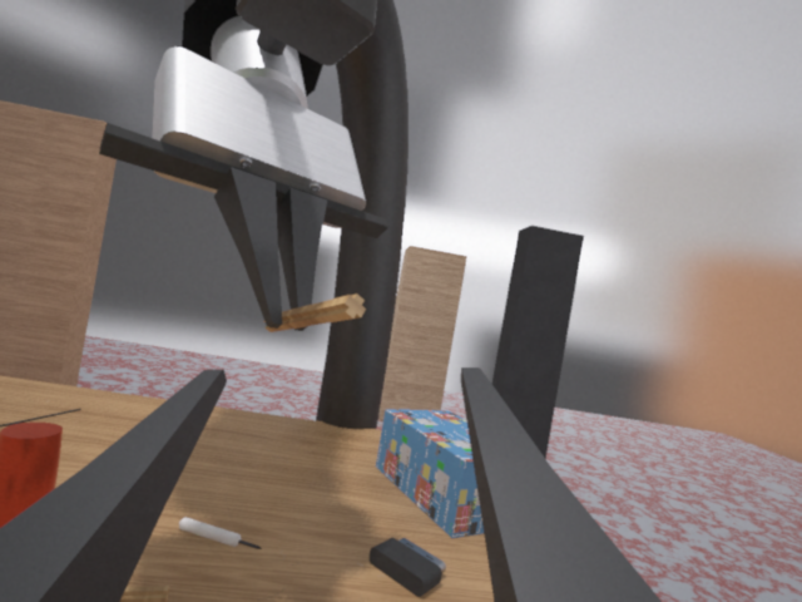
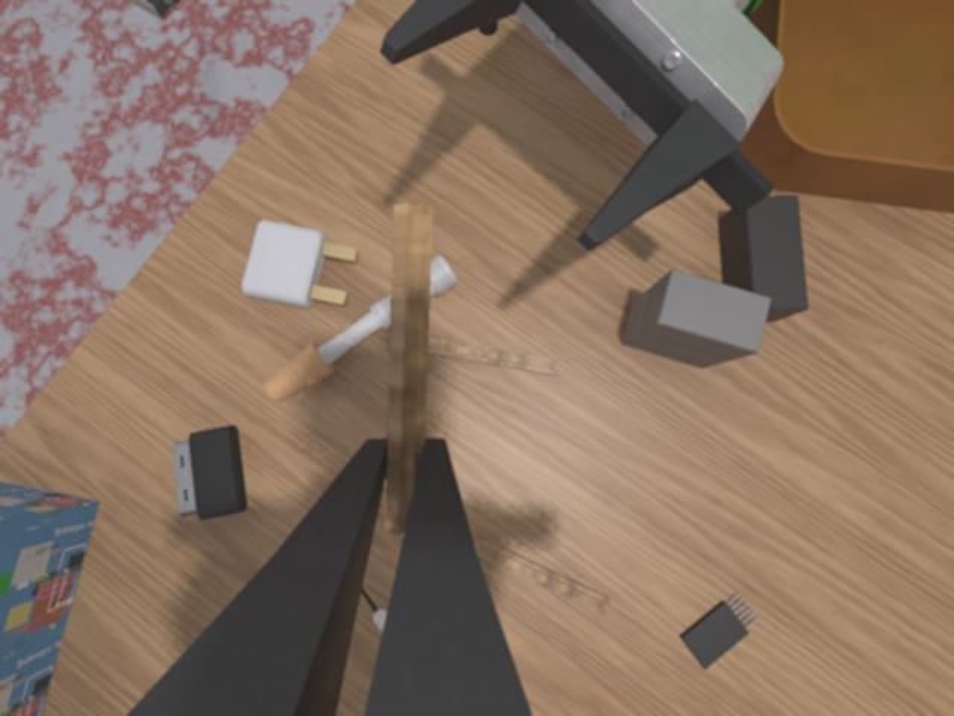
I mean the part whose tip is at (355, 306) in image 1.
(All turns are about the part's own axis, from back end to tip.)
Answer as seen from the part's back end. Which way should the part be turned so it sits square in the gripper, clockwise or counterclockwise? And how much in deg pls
31° clockwise

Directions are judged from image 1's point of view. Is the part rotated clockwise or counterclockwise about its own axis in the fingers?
Clockwise
